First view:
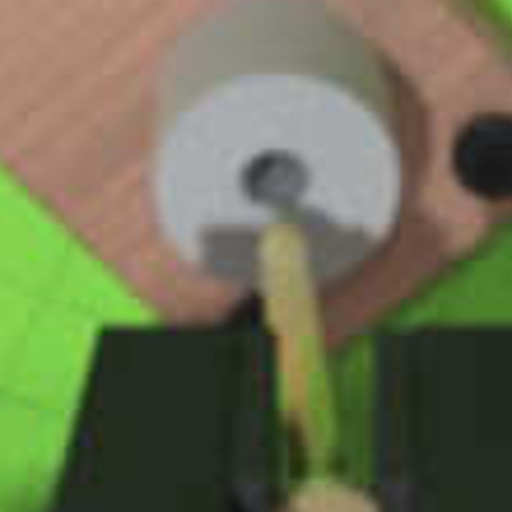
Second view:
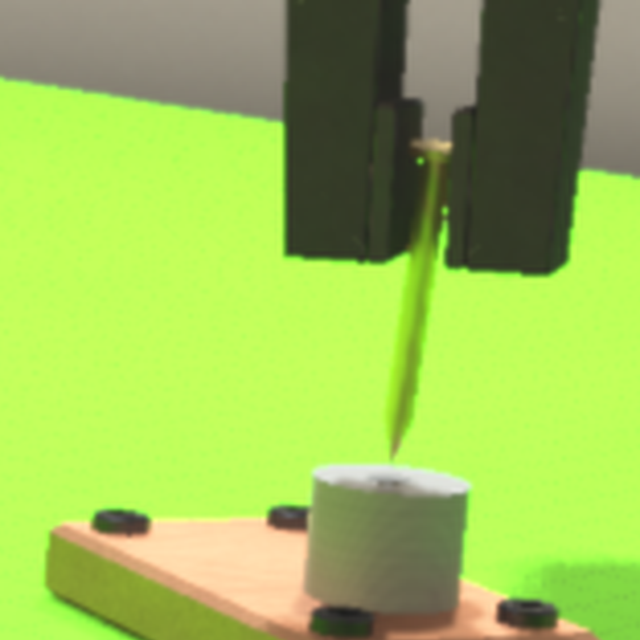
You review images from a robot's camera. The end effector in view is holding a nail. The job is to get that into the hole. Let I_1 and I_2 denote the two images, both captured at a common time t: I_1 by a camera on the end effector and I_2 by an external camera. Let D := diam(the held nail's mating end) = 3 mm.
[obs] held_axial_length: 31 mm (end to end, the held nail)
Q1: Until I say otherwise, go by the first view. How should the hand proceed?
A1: Swing the nail's back end 3° to the left and 2° toward the viewer, pivoting on its tip. Move the nail 0.1 cm toward the viewer. Then push it straight in.
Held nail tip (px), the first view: (277, 213)
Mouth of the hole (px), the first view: (276, 184)
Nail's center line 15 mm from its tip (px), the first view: (298, 353)
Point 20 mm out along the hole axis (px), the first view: (283, 361)
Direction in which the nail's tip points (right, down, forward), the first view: [-0.10, -0.40, 0.91]
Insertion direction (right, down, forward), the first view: [-0.04, -0.36, 0.93]
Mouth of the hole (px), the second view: (391, 479)
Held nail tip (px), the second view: (391, 462)
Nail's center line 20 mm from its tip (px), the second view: (422, 261)
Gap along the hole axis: 0.2 cm
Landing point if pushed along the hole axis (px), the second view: (390, 480)
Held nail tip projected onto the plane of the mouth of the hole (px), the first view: (276, 198)
